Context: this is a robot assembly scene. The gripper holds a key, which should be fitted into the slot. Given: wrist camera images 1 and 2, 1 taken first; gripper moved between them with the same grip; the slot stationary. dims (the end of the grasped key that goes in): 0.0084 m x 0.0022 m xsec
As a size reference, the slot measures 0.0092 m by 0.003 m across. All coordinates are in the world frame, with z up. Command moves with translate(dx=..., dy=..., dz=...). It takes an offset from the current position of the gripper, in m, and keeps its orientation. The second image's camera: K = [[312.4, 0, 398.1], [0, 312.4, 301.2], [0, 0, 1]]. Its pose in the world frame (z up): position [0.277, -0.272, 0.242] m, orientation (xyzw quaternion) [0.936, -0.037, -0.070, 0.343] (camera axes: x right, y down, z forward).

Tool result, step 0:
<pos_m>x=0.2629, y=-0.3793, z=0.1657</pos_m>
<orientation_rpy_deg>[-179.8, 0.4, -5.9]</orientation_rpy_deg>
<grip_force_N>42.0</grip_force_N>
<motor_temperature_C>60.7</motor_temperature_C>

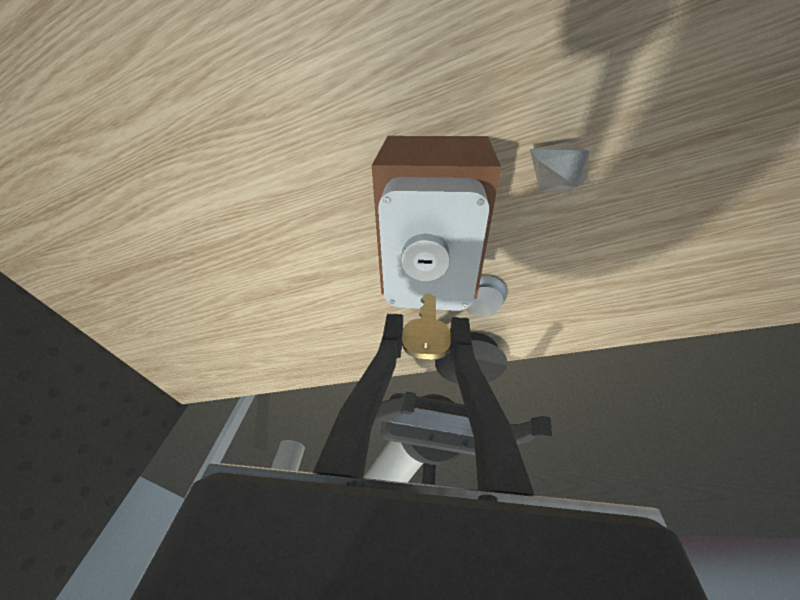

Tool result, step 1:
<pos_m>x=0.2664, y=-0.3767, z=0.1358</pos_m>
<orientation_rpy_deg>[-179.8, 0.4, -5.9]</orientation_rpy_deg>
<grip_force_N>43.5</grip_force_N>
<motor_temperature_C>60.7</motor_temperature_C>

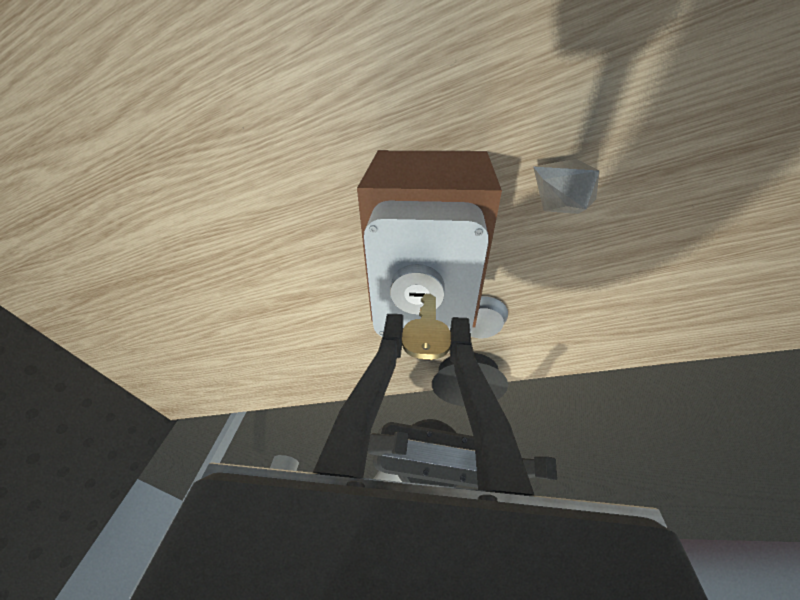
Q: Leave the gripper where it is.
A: translate(dx=0.0000, dy=0.0000, dz=0.0000)

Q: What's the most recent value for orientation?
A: [-179.8, 0.4, -5.9]
